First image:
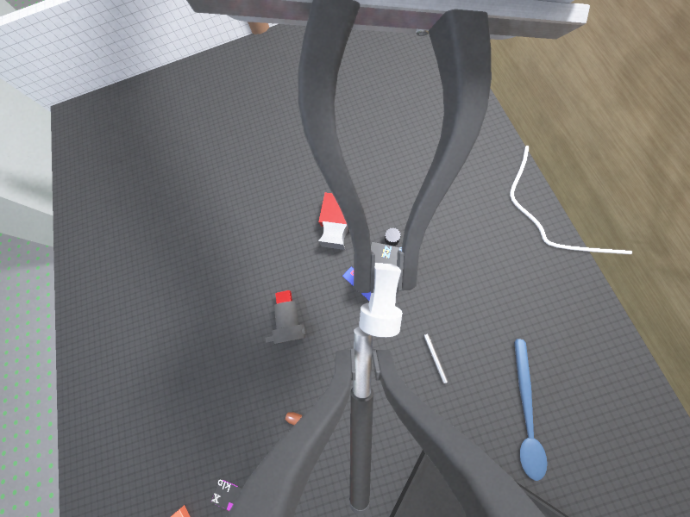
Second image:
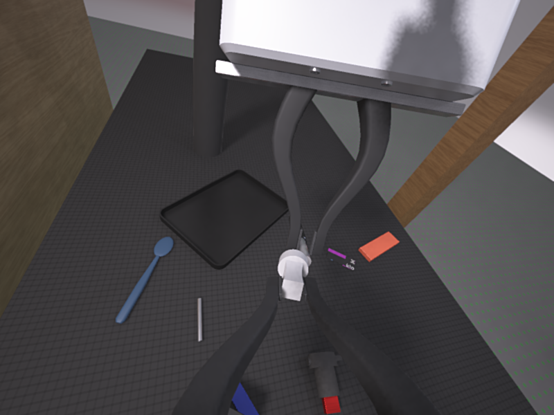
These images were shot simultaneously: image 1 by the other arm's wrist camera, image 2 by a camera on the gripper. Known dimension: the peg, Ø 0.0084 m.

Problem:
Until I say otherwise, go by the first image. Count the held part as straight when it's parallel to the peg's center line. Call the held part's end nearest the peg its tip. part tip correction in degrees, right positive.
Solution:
4
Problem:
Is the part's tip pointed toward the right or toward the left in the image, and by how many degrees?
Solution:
Toward the left, 4°
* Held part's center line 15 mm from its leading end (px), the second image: (292, 275)
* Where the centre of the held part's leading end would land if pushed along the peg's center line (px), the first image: (379, 329)
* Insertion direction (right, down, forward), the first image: [0.00, 0.96, 0.29]
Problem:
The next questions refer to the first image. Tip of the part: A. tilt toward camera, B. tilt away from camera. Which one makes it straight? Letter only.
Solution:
B
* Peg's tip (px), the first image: (363, 331)
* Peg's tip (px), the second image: (304, 261)
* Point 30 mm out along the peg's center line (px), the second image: (311, 287)
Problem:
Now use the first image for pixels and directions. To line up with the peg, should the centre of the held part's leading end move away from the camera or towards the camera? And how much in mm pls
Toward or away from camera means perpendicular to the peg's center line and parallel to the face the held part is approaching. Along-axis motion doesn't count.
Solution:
Towards, 1.9 mm
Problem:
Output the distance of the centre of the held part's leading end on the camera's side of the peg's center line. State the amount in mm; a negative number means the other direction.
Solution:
-1.9
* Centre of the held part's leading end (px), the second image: (293, 262)
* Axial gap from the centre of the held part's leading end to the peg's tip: 1.1 mm
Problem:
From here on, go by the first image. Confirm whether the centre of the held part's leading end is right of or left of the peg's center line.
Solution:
Right
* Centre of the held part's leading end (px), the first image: (379, 327)
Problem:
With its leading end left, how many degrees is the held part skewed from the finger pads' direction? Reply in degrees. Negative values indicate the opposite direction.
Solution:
5
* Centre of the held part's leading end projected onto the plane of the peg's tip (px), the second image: (293, 261)
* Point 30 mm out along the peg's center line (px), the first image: (364, 268)
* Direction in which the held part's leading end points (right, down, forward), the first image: [-0.08, 0.97, 0.22]
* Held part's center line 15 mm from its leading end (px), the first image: (382, 296)
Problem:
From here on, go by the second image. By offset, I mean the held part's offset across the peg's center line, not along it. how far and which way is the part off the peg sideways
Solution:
7.2 mm left
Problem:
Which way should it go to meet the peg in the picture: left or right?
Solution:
Right
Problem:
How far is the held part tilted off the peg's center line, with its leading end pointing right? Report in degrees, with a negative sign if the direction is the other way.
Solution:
6
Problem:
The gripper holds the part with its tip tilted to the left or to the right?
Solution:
The tip is tilted to the right.
